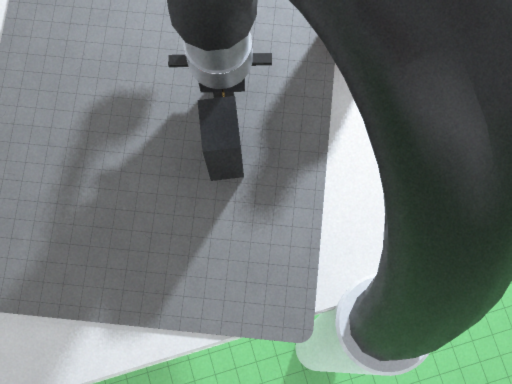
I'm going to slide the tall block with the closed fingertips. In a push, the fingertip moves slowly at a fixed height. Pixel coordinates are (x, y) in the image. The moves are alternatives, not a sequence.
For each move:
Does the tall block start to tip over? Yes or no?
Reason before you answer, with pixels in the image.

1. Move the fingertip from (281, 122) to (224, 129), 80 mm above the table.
Center of mass: (222, 141)
The push is 80 mm up, and the edge of the base is 16 mm past the center of mass.
Tipping takes table friction over about 0.2, and most tables have more.
Answer: Yes

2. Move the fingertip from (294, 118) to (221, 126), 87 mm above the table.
Center of mass: (222, 141)
The push is 87 mm up, and the edge of the base is 16 mm past the center of mass.
Tipping takes table friction over about 0.2, and most tables have more.
Answer: Yes

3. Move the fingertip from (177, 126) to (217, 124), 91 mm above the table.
Center of mass: (222, 141)
The push is 91 mm up, and the edge of the base is 16 mm past the center of mass.
Tipping takes table friction over about 0.2, and most tables have more.
Answer: Yes
